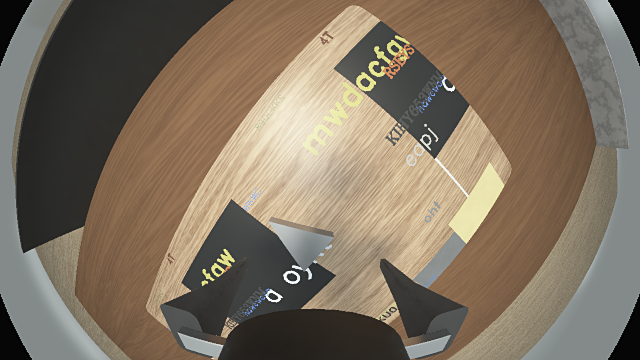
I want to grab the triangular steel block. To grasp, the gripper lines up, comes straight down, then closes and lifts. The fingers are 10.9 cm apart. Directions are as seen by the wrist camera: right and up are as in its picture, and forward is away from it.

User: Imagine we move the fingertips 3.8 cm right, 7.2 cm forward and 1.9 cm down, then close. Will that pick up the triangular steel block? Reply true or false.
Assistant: false

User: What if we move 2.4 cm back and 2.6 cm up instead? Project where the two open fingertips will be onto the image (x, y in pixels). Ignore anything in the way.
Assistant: (235, 239) and (391, 241)

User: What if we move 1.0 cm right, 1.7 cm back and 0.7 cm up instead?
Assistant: (253, 262) and (398, 262)

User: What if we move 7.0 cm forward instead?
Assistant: (268, 239) and (363, 240)
